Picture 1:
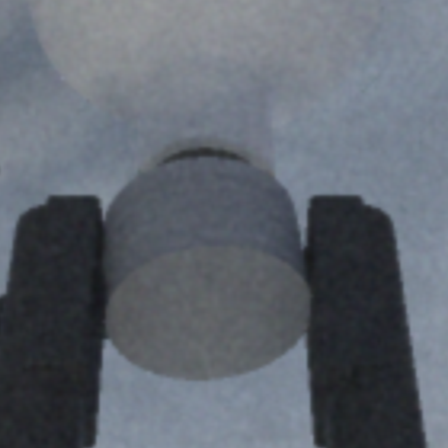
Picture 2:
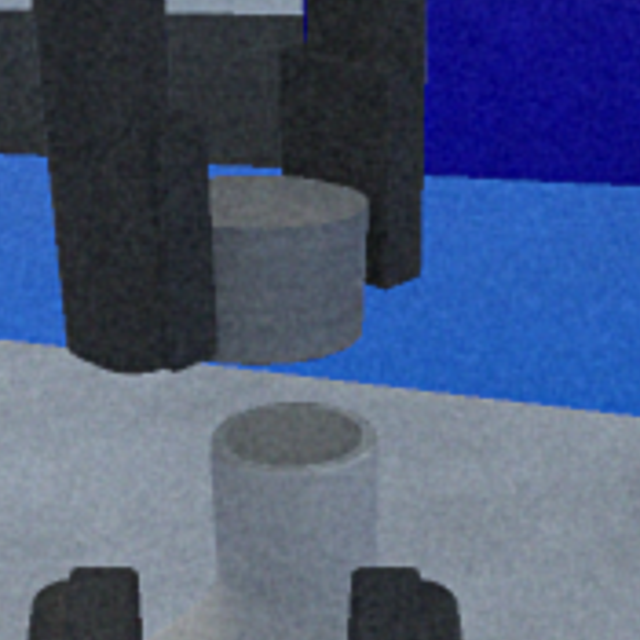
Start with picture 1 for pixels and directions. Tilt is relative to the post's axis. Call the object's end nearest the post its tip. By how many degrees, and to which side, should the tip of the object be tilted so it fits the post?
5° to the right

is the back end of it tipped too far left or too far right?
right

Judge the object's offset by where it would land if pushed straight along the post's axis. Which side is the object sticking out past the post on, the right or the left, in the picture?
left

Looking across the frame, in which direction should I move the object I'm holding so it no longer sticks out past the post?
To the right.

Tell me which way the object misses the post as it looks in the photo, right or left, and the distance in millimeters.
Left, 0.7 millimeters

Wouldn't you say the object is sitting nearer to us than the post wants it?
Yes

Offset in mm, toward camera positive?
5.2 mm
